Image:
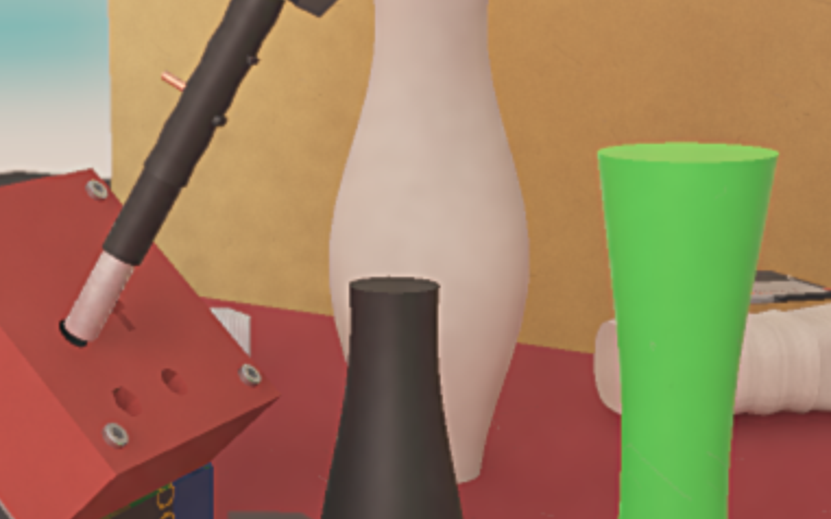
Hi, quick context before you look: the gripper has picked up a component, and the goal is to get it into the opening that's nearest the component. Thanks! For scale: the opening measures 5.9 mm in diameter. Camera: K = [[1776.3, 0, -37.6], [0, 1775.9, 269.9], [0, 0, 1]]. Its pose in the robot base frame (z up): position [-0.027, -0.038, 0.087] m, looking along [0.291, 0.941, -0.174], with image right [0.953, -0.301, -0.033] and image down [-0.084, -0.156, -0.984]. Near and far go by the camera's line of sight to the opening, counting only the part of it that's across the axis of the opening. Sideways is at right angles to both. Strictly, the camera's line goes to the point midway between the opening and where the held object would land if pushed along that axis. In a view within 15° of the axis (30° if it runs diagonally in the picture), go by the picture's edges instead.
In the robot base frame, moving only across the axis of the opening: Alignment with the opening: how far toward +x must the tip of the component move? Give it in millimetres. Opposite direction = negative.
+1
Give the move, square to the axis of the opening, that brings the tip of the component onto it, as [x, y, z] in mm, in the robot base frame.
[0.7, 1.4, 0.8]
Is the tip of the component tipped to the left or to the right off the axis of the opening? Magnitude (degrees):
right, 14°
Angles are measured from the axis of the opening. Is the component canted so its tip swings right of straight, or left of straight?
Right
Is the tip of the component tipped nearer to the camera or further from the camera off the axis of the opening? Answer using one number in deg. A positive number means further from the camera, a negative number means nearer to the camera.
-12
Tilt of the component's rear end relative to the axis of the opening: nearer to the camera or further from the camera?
further
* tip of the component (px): (79, 332)
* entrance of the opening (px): (73, 333)
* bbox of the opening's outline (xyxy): [58, 319, 87, 347]
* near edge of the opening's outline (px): (66, 340)
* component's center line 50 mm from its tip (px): (227, 58)
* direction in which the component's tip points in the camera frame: [-0.43, 0.85, 0.32]
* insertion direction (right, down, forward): [-0.55, 0.64, 0.54]
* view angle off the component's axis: 71°
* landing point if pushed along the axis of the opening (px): (72, 339)
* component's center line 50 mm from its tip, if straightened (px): (280, 120)
